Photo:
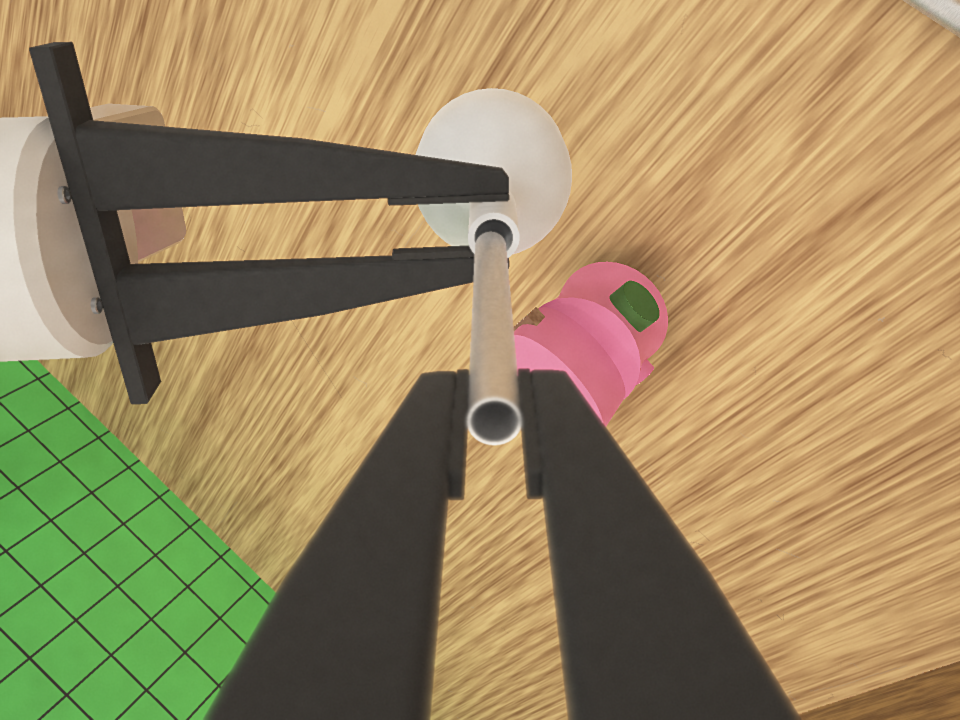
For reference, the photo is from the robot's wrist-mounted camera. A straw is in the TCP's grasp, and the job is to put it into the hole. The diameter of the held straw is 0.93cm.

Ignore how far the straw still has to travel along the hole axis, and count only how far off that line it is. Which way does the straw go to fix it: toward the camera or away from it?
Toward the camera, 2.2 mm.

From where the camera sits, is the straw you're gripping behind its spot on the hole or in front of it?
Behind

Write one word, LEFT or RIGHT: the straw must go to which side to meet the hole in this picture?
RIGHT

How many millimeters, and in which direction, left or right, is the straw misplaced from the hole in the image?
1.0 mm, left

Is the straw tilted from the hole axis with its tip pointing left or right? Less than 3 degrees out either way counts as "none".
none

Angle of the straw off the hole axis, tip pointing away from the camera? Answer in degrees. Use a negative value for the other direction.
3

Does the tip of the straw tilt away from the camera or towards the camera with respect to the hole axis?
Away
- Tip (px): (490, 246)
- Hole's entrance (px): (493, 237)
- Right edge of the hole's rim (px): (513, 237)
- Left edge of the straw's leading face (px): (475, 247)
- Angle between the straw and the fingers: 2 degrees
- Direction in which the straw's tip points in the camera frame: [0.00, -0.42, 0.91]
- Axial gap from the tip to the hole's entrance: 1.8 mm
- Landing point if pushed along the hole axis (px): (490, 244)
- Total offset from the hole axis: 2.4 mm
